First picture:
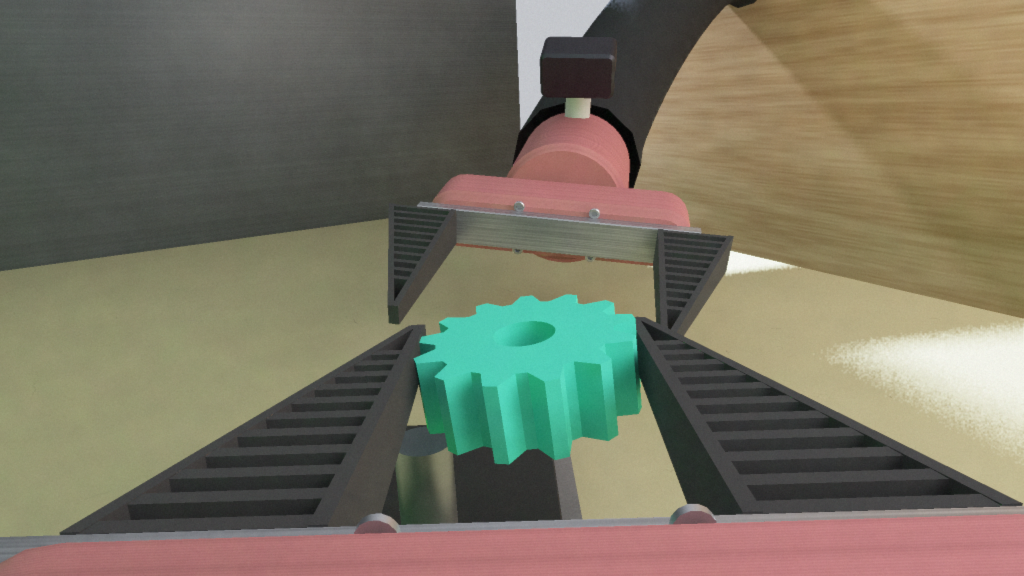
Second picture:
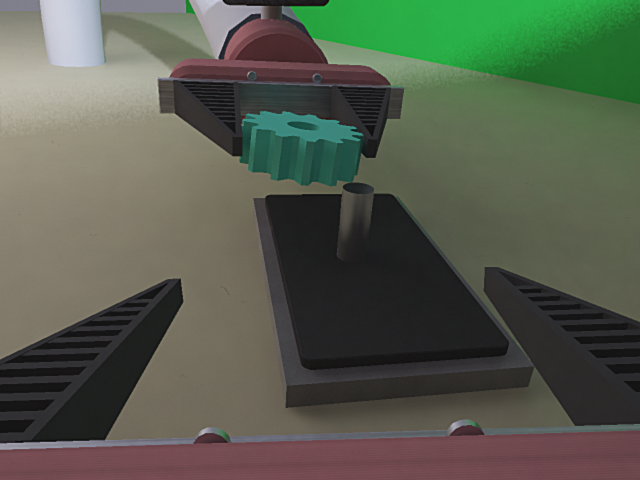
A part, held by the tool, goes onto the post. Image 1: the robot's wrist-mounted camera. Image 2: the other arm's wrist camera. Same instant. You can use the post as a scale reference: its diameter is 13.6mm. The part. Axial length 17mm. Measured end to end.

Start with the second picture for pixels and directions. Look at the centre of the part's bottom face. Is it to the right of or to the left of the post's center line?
left
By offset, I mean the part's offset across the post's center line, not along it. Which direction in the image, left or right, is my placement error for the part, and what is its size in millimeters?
Left, 25.8 mm
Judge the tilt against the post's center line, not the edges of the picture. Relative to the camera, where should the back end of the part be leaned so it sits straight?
Toward the camera
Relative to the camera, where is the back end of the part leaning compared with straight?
Away from the camera
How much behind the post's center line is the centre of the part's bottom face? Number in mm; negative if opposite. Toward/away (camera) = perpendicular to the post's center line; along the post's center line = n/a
-4.5
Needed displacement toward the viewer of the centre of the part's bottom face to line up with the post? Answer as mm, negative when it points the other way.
-4.5
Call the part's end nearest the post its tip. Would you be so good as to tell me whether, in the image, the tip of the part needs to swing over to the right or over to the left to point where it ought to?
It needs to swing 5° over to the right.
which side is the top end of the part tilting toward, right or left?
right
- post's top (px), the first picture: x=422, y=440
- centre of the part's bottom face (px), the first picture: x=533, y=401
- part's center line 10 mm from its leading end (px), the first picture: x=527, y=361
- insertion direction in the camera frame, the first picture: [0.04, 0.96, 0.28]
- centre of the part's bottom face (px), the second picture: x=298, y=165
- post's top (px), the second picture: x=358, y=188
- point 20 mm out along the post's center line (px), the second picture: x=363, y=142
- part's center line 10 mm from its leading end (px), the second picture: x=302, y=142
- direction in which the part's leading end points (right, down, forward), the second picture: [-0.15, 0.90, 0.41]
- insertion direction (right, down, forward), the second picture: [-0.06, 0.89, 0.45]
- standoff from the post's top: 9.5 mm
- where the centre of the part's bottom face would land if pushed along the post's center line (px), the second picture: x=297, y=187
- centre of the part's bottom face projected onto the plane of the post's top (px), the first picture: x=534, y=438
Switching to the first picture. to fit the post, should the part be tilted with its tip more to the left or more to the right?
left
